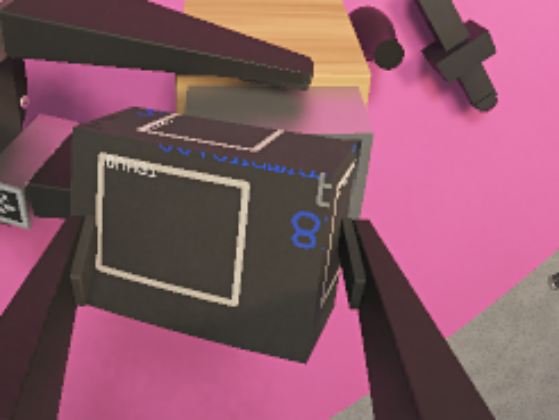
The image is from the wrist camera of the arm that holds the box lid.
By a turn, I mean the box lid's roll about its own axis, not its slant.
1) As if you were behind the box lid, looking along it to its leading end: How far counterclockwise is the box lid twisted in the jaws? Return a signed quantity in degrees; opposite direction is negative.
-4
